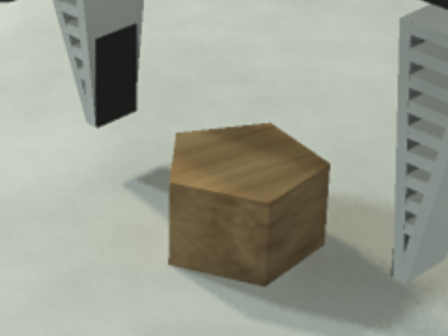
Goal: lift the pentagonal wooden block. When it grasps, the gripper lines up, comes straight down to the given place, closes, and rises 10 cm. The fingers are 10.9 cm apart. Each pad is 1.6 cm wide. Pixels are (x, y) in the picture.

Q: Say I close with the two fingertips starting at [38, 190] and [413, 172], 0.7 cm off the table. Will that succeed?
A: Yes.
